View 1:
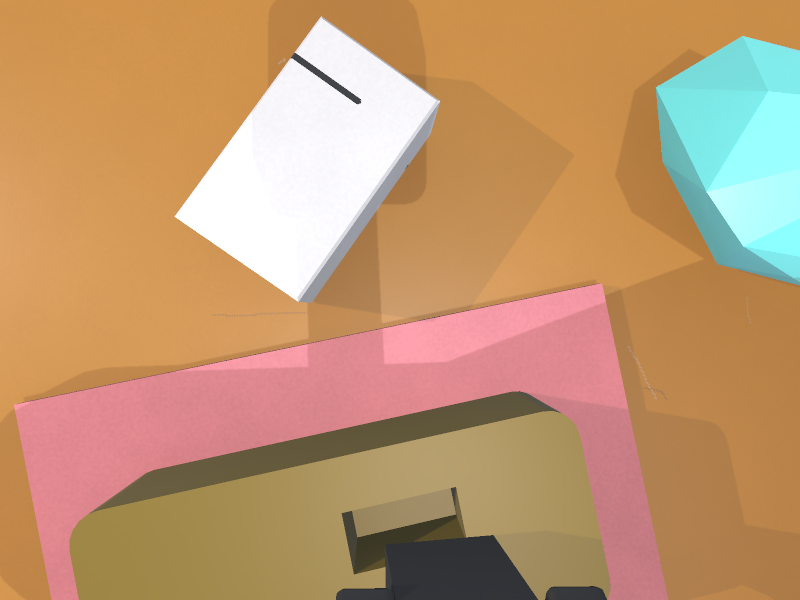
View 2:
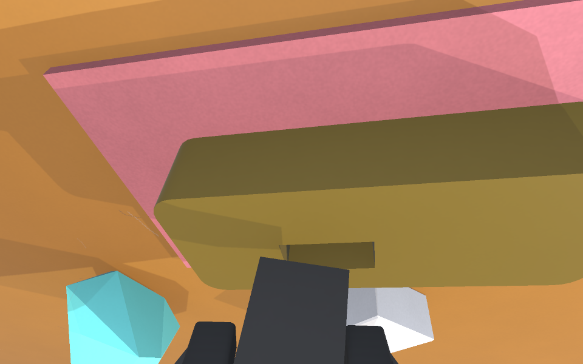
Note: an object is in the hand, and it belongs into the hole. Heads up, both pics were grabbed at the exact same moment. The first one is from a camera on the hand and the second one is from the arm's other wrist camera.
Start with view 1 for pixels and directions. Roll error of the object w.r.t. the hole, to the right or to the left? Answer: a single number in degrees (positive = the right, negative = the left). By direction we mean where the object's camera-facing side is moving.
11

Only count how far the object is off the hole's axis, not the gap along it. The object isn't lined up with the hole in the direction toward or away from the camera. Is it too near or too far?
Too far

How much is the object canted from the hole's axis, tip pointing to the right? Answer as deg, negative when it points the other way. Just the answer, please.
-5

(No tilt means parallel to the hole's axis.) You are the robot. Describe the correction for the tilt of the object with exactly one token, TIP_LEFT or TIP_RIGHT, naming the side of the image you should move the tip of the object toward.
TIP_RIGHT

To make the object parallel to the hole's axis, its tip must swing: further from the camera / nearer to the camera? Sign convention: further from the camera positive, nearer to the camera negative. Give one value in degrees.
0

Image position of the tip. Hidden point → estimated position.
(440, 565)

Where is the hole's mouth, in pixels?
(405, 530)

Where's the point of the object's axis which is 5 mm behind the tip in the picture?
(447, 583)

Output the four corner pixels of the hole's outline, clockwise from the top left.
(341, 513), (455, 486), (468, 547), (353, 574)

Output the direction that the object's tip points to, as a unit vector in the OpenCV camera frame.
[-0.14, 0.04, 0.99]

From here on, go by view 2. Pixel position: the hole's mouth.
(327, 256)

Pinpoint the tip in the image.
(303, 273)

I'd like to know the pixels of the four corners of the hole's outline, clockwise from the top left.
(278, 245), (374, 241), (374, 268), (287, 270)

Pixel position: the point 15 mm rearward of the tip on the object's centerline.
(292, 343)

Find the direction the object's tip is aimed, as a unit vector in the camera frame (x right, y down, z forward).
[0.16, -0.74, 0.66]

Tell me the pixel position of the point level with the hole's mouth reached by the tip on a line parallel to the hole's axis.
(304, 248)

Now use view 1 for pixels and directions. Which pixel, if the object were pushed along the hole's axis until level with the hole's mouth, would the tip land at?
(435, 545)

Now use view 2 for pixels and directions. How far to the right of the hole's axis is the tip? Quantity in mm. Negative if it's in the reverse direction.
-5.5

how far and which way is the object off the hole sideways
5.5 mm left

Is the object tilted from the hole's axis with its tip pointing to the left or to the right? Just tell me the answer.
right

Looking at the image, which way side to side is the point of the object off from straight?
Right
